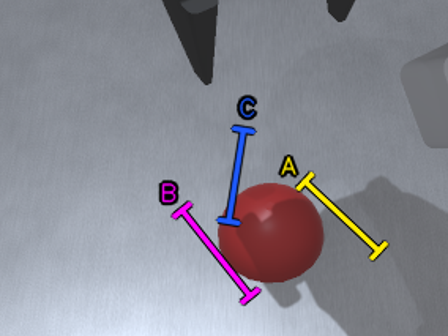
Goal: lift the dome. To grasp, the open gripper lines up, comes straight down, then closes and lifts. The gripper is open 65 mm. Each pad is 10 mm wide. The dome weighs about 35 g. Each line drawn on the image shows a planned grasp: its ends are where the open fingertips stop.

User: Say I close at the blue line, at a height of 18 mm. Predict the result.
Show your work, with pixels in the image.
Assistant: Open fingertips: (228, 221) and (243, 129)
Way in: a finger hits the dome at (236, 218).
Answer: A finger hits the dome on the way in.
